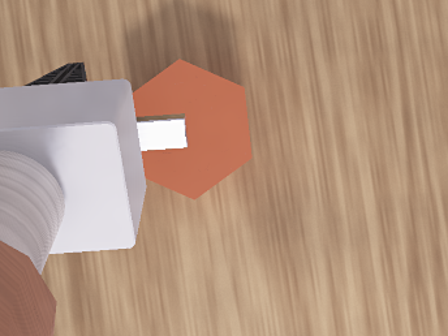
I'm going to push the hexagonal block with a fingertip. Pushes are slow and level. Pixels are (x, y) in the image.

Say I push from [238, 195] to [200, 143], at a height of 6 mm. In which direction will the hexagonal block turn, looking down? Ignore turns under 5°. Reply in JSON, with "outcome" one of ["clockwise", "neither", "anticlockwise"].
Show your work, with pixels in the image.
In the image, it goes mostly up.
The center of mass is at [189, 129].
The push's line passes through the center of mass.
Pushing up, through the center of mass, slides it with almost no turn.
Answer: {"outcome": "neither"}
